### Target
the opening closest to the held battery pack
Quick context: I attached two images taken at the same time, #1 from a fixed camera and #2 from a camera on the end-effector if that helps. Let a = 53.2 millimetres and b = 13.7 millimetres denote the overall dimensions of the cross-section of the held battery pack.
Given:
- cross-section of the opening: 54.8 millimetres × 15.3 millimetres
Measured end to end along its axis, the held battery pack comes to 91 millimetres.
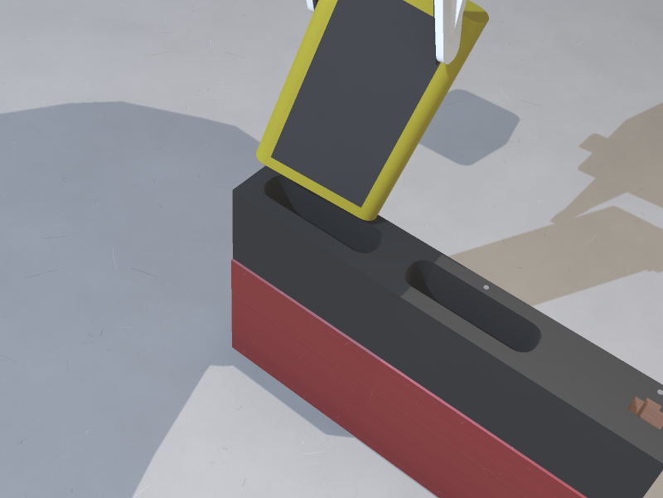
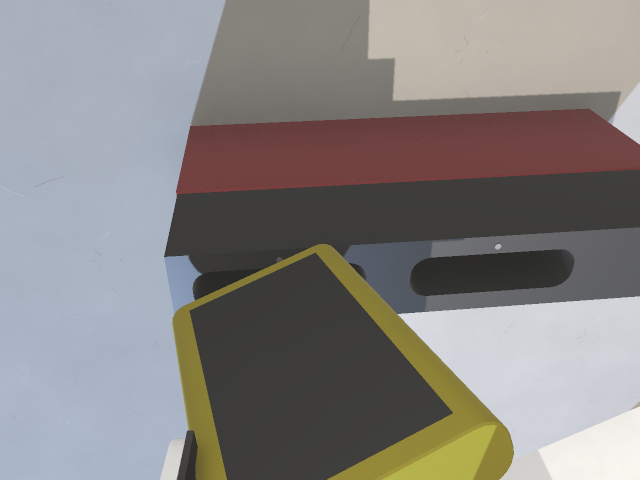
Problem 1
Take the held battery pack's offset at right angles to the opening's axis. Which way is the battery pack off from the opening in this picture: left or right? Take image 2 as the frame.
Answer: left
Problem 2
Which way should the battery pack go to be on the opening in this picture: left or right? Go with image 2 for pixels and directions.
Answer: right
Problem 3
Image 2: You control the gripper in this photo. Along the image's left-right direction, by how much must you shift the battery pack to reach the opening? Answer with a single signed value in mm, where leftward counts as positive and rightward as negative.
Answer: -6.9 mm
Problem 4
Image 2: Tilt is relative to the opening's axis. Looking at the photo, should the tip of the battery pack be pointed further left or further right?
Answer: It should be pointed further right.
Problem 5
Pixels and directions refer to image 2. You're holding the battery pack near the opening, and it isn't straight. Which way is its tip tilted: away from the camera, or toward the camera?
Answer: away
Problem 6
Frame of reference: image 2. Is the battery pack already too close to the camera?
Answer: Yes
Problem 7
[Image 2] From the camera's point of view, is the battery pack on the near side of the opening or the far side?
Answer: The near side.
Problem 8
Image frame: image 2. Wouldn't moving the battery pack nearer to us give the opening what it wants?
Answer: No
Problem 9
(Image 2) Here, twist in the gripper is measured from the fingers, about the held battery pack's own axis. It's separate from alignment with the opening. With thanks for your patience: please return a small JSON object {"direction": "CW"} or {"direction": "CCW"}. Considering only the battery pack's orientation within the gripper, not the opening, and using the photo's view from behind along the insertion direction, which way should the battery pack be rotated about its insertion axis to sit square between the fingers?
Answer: {"direction": "CW"}
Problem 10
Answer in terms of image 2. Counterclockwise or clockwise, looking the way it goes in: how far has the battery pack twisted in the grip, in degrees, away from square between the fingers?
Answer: counterclockwise, 19.8 degrees
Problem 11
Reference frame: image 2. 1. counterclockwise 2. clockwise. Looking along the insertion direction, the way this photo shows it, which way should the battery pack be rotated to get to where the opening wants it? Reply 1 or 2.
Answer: 2
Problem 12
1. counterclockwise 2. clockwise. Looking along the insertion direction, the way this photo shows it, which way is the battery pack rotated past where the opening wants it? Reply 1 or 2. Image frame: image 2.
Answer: 1
